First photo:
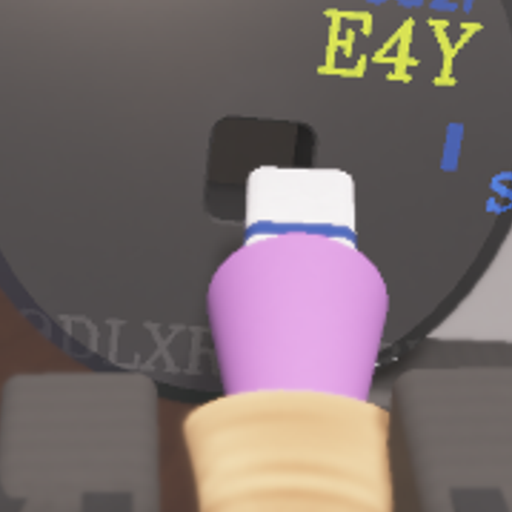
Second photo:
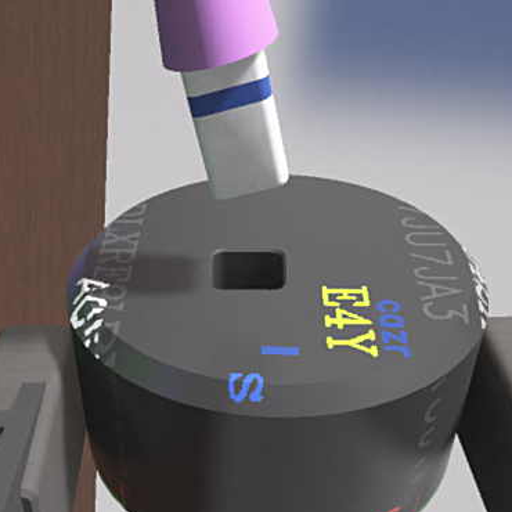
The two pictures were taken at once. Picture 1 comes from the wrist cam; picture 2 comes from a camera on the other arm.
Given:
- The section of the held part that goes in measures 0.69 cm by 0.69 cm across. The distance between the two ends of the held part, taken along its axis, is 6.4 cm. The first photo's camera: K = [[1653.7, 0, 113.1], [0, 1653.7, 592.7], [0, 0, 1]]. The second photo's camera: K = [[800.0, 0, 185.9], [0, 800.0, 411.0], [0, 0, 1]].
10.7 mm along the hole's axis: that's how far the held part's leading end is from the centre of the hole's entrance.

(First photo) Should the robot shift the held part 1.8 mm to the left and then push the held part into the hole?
No. Swing the held part's tail end 4.5 degrees to the right and 13.1 degrees toward the top of the picture, pivoting on its tip. Roll it 4.0 degrees clockwise, as seen from its tail end. Then make that move, and push it straight in.
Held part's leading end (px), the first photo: (297, 214)
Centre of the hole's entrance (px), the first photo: (259, 173)
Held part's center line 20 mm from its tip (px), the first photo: (296, 380)
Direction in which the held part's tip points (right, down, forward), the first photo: [0.09, -0.65, 0.75]
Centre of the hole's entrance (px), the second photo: (247, 268)
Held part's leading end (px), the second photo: (249, 178)
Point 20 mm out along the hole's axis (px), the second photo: (251, 67)
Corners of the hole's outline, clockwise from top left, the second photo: (213, 249), (283, 249), (284, 288), (209, 287)
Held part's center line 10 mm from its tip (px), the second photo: (224, 67)
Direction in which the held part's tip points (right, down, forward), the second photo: [0.26, 0.76, 0.59]
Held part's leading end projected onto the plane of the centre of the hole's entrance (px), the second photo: (247, 277)
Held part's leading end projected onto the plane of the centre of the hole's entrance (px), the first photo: (284, 176)
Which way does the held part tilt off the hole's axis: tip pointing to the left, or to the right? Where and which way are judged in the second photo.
Right
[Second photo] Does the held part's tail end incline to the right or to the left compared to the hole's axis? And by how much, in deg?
13.4 degrees left
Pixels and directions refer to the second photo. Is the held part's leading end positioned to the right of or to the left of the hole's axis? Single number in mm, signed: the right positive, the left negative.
0.0
